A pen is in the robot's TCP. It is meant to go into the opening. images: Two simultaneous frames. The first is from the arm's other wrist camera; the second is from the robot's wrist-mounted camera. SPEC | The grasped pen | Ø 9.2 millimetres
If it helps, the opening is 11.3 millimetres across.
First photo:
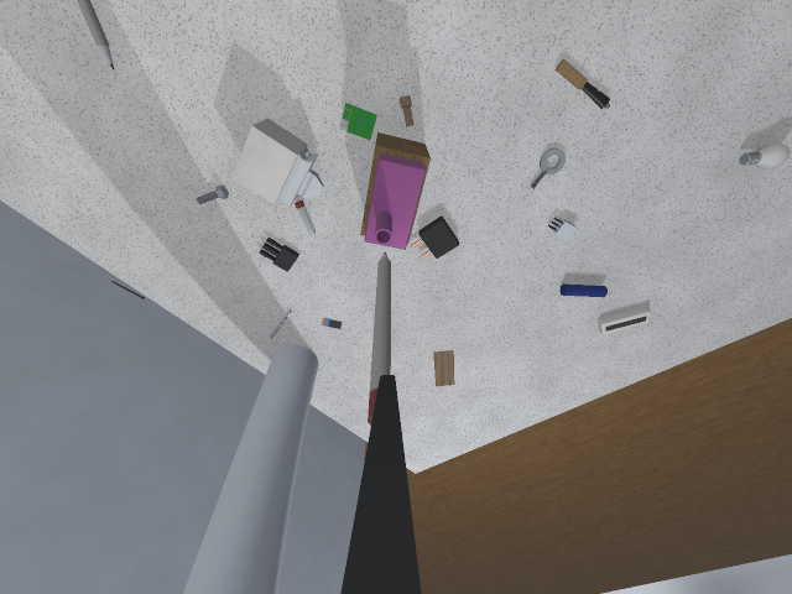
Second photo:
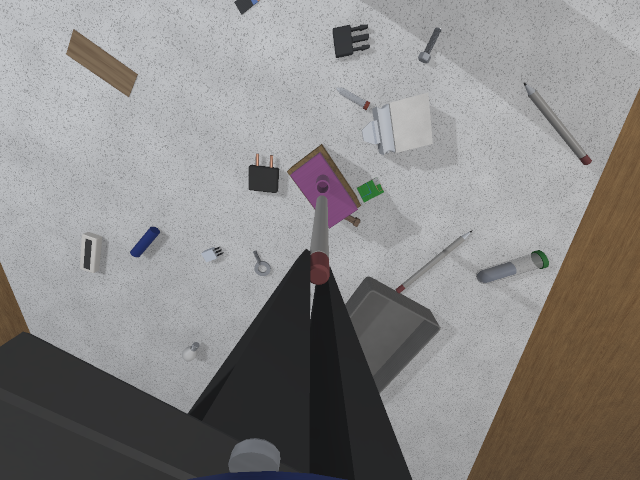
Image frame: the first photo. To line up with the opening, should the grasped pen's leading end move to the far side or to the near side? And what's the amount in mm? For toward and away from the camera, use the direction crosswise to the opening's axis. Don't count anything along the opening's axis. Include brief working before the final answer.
Leading end at (384, 252), opening at (383, 236)
Gap along the axis ≈ 30.0 mm
Pushed straight in, it lands at (385, 235)
Its miss has a component of 2.0 px to the near side
Scale that way ≈ 1.13 px/mm
Offset = 2.0 / 1.13 = 1.8 mm
=> far side, 1.8 mm
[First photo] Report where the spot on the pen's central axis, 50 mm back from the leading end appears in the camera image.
(383, 289)
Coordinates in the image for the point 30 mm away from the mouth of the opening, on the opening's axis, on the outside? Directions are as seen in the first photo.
(382, 254)
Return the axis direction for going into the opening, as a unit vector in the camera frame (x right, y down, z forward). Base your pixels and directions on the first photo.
[-0.01, -0.59, 0.81]
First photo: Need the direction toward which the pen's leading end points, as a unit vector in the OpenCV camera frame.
[-0.01, -0.59, 0.81]
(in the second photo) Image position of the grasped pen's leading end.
(322, 196)
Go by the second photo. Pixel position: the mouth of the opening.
(322, 187)
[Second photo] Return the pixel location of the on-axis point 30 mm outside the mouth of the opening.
(322, 193)
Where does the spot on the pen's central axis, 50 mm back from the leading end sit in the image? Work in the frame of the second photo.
(321, 211)
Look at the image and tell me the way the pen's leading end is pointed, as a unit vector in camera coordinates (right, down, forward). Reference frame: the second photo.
[0.01, -0.38, 0.92]
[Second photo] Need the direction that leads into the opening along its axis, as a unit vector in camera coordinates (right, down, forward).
[0.01, -0.38, 0.92]
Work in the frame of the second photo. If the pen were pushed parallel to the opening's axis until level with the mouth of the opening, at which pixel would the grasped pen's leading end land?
(322, 189)
